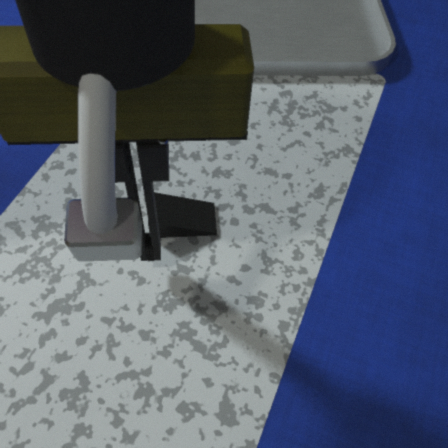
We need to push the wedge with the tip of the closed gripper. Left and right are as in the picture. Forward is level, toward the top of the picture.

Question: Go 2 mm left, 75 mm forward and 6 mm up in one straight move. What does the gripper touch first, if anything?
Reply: The wedge
